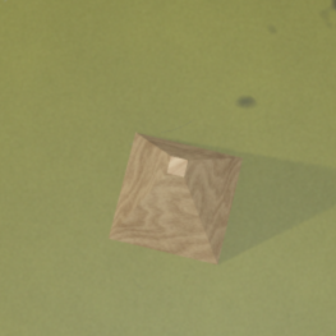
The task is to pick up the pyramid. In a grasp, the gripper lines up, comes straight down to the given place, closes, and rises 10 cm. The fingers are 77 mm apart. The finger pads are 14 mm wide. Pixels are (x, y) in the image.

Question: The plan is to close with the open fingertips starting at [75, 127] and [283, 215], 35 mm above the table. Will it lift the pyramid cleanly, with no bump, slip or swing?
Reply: Yes
